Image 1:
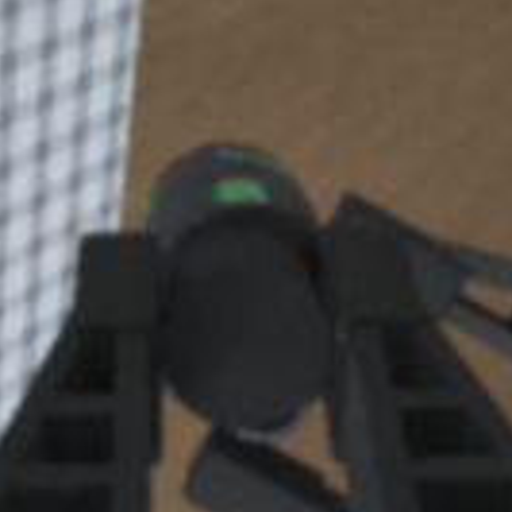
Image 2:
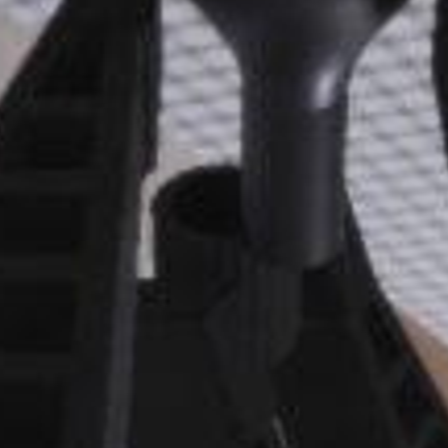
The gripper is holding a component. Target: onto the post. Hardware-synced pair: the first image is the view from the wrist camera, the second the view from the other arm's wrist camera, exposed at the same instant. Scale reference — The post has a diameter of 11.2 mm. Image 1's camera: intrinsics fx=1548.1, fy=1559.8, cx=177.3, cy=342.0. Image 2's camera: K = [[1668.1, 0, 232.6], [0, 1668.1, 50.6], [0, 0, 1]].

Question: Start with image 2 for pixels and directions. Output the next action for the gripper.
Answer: Move the component 7.5 mm right and 7.3 mm toward the camera. Then push it straight on.

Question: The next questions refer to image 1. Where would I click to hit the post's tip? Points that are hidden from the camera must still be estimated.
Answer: [263, 394]

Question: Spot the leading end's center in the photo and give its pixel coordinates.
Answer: [238, 307]

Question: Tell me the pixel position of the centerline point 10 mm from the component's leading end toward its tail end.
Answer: [242, 328]

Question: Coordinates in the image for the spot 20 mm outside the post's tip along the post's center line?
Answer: [276, 448]

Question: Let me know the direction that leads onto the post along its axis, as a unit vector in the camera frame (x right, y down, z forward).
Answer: [-0.01, -0.23, 0.97]

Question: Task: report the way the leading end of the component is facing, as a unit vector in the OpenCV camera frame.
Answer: [0.00, -0.25, 0.97]

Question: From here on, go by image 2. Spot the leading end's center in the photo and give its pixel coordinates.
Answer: [225, 203]

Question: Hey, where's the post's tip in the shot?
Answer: [292, 239]

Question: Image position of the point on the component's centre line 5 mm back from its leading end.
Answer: [225, 239]

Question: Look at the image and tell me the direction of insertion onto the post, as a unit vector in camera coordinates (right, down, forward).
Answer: [0.00, -0.87, -0.49]

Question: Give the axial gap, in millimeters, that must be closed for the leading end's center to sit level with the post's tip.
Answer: 0.3 mm

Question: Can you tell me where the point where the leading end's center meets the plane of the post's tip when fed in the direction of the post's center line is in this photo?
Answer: [225, 201]

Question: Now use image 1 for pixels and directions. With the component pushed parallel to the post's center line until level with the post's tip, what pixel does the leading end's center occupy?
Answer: [238, 306]
